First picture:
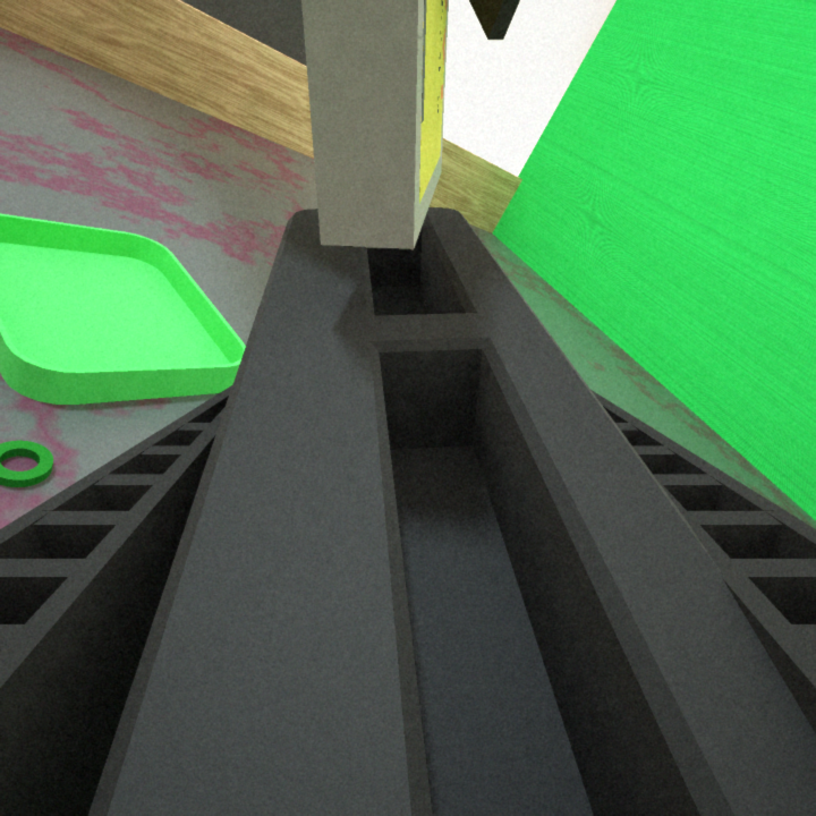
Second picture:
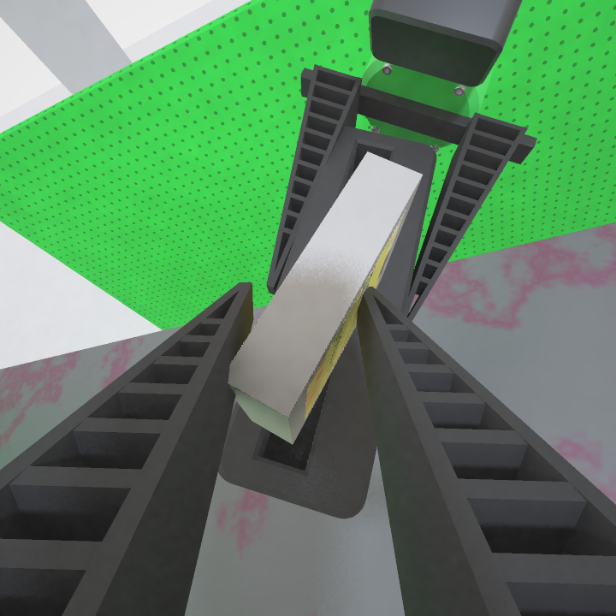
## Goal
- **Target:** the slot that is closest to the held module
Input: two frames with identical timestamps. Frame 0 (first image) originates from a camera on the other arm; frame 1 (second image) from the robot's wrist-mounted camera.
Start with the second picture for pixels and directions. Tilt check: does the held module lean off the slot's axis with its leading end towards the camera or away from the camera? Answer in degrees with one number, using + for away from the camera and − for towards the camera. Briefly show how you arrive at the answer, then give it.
Leading end at [321, 344]
50 mm back along its center line: [332, 271]
If it were straight, that would be at [332, 271]
The difference has a component of 0.0 px away from the camera
At about 4.05 px/mm, that's 0.0 / 4.05 = 0.0 mm
Its back end leans asin(0.0 / 50) = 0° that way
So: 0
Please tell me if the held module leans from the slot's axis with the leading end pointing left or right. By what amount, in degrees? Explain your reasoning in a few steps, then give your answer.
Leading end at [321, 344]
50 mm back along its center line: [332, 271]
If it were straight, that would be at [332, 271]
The difference has a component of 0.0 px left
At about 4.62 px/mm, that's 0.0 / 4.62 = 0.0 mm
Its back end leans asin(0.0 / 50) = 0° that way
So: 0°
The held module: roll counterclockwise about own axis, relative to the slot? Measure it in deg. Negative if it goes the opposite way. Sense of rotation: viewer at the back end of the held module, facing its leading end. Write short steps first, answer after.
Across its leading end, its midline runs from [302, 334] to [340, 355]
Matched to the slot, that would run from [300, 338] to [342, 350]
So it's rolled about 13° clockwise
So: -13
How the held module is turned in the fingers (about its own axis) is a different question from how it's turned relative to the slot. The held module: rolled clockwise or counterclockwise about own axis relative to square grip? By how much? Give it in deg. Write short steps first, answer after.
Across its leading end, its midline runs from [302, 334] to [340, 355]
Square in the fingers, that would run from [299, 344] to [343, 345]
So it's rolled about 27° clockwise
So: Clockwise, 27°
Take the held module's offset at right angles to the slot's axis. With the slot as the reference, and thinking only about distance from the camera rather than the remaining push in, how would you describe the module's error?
Further from the camera than the target
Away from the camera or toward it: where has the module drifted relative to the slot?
Away from it
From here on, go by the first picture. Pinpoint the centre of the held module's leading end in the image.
[395, 200]
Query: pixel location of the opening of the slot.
[404, 252]
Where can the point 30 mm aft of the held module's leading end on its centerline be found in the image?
[395, 16]
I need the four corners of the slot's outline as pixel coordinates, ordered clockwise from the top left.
[363, 215], [422, 214], [468, 309], [374, 312]
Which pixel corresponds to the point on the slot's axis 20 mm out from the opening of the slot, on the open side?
[405, 154]
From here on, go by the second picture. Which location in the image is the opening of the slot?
[309, 368]
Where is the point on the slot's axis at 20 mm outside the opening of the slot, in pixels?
[310, 350]
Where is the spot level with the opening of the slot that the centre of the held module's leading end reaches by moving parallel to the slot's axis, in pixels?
[319, 355]
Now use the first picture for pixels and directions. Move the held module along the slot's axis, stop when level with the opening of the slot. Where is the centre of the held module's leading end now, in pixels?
[395, 260]
